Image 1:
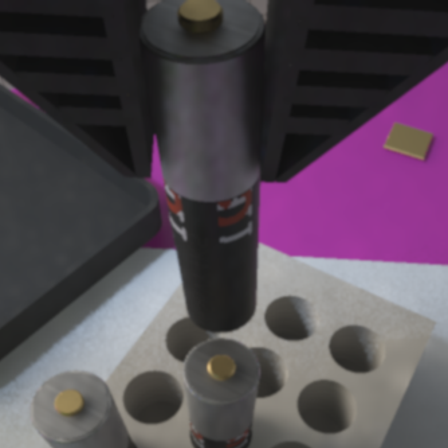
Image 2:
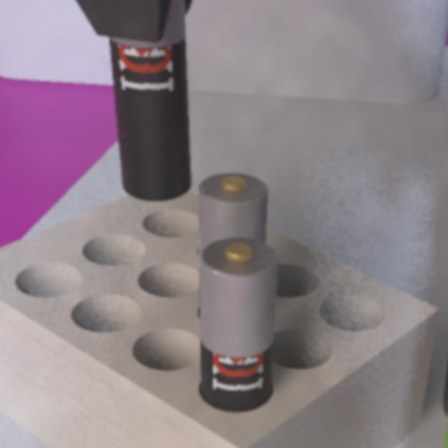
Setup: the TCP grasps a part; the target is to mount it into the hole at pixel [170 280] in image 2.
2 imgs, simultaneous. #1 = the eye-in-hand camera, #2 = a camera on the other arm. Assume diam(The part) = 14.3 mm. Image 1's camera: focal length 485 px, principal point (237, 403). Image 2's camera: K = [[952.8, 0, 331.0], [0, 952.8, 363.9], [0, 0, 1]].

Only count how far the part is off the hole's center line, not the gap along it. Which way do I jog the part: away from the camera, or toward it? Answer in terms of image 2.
away

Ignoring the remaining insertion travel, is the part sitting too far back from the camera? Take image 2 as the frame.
No.

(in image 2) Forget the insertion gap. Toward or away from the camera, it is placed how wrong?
Too much toward the camera

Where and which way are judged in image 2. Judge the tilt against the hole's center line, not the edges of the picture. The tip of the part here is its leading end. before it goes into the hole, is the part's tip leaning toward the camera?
no

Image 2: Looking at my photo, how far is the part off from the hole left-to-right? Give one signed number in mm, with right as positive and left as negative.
-2.2 mm

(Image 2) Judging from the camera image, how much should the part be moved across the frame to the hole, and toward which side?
2.2 mm toward the right

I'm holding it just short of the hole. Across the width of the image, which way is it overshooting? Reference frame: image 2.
To the left.
